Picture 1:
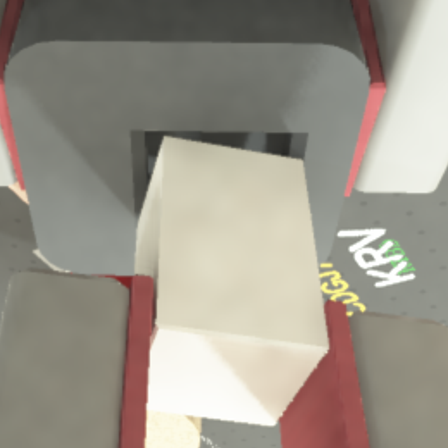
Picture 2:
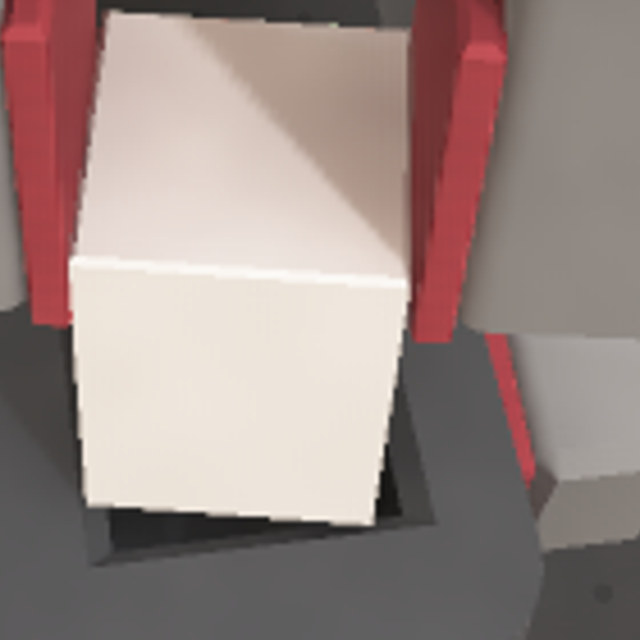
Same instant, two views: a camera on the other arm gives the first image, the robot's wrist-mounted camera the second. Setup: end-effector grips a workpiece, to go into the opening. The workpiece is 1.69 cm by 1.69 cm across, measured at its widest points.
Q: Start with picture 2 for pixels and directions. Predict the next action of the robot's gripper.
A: Roll the workpiece 12° counterclockwise, as seen from its tail end. Then push it straight in.
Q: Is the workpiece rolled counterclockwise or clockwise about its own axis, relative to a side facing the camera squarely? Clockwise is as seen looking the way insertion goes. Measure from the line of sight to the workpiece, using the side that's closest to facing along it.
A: Clockwise
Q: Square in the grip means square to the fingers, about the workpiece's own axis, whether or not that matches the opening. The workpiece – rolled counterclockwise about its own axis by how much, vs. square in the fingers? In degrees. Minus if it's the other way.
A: -2
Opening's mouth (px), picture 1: (215, 190)
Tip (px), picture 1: (215, 192)
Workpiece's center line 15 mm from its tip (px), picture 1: (218, 293)
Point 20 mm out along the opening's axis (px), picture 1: (219, 331)
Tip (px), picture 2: (238, 394)
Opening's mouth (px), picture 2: (237, 394)
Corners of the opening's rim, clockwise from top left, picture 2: (80, 292), (350, 262), (405, 504), (111, 540)
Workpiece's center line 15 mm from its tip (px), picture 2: (243, 255)
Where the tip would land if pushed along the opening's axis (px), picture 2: (237, 396)
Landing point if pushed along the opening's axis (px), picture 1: (215, 190)
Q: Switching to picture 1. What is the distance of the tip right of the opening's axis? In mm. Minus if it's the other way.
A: 0.0
